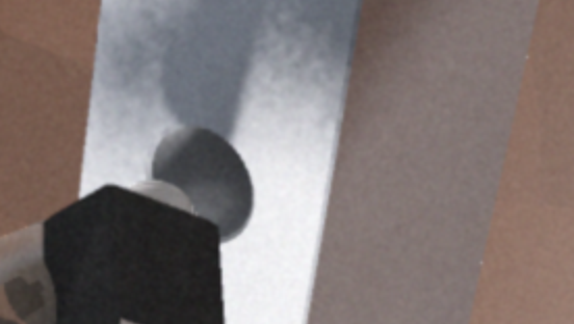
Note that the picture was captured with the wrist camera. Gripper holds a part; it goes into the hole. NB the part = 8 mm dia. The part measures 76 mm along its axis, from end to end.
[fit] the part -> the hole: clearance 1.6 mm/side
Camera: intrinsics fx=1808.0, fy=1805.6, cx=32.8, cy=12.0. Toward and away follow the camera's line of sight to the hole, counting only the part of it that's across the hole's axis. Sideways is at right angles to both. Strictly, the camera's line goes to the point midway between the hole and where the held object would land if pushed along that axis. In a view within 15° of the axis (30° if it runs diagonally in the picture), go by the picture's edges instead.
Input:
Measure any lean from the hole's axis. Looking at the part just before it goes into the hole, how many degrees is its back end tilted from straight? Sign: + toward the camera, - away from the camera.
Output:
+30°

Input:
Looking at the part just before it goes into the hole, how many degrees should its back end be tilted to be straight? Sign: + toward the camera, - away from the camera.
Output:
-30°

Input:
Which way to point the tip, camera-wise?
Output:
Toward the camera.

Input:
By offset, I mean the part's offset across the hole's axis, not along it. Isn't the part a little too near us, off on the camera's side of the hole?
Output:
Yes

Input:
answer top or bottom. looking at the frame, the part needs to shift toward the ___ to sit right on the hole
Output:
top
